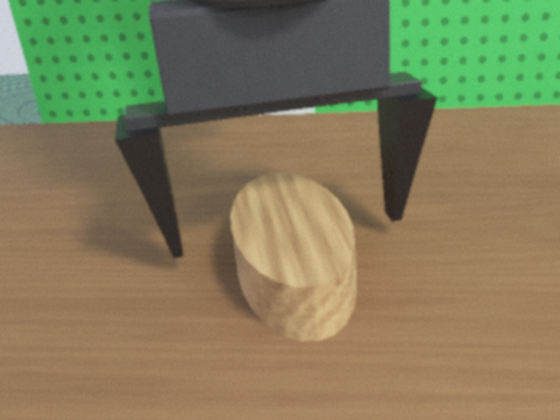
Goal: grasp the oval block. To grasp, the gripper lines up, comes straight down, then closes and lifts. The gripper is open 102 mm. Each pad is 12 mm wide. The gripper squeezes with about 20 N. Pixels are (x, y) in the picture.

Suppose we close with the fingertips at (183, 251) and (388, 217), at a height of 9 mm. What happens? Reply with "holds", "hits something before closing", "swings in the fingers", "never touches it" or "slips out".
holds
